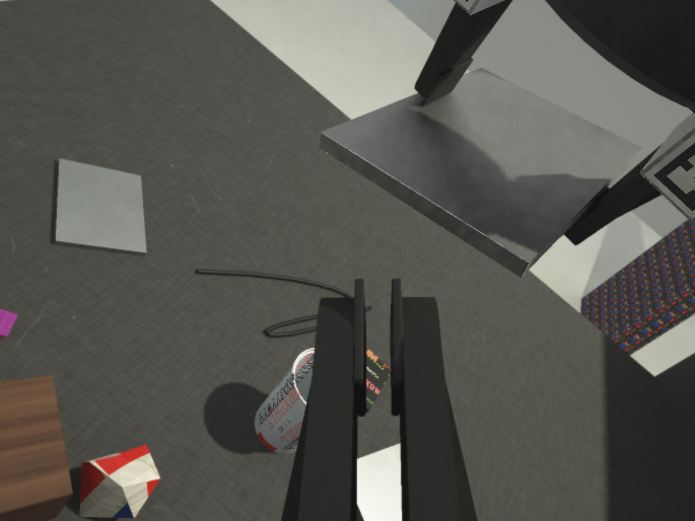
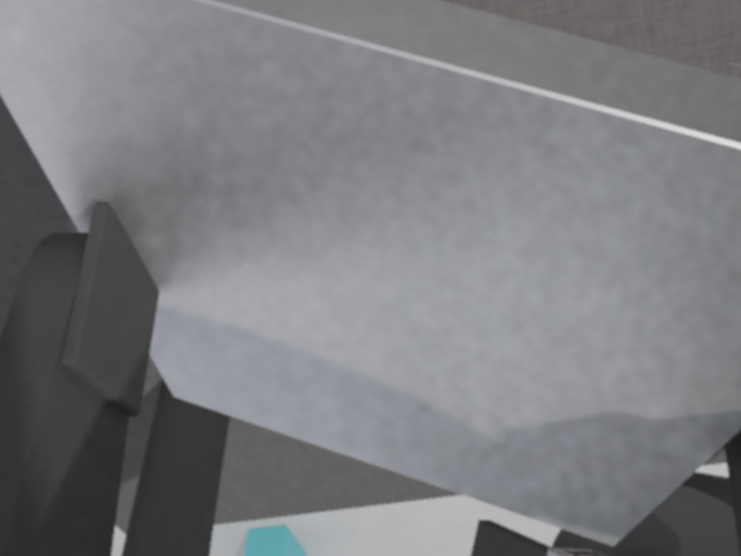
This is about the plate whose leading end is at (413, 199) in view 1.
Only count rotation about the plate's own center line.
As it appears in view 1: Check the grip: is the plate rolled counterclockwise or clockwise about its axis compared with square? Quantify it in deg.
18 deg counterclockwise

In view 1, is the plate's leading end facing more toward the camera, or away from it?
toward
